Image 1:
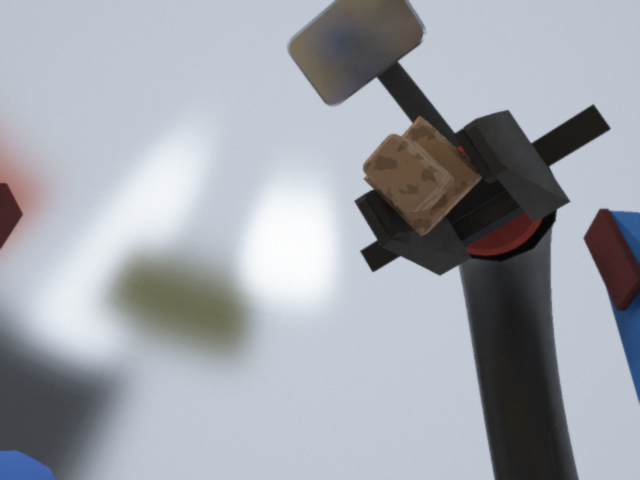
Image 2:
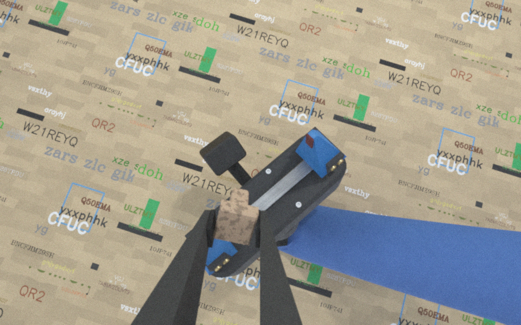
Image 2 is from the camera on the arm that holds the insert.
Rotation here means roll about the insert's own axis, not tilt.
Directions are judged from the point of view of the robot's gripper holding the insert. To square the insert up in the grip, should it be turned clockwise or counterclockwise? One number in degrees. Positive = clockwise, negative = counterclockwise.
-14

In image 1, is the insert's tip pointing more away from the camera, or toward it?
Toward

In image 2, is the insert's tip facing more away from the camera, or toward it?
Away
